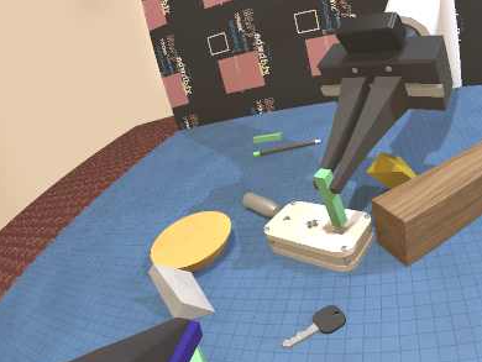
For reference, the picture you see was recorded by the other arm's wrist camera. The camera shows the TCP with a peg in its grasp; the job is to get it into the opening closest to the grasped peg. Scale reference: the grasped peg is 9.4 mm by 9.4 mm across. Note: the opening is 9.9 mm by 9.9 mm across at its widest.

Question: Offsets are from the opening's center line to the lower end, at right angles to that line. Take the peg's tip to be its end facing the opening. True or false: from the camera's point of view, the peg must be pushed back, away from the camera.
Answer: False
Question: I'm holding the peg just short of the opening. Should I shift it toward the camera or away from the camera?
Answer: I should shift it toward the camera.
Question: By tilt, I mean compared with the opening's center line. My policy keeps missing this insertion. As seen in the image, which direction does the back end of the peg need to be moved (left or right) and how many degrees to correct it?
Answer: Right, 6 degrees
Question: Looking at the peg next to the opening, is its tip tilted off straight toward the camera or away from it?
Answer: Its tip is tilted off away from the camera.
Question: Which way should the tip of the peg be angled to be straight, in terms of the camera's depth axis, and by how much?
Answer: Toward the camera, 9°
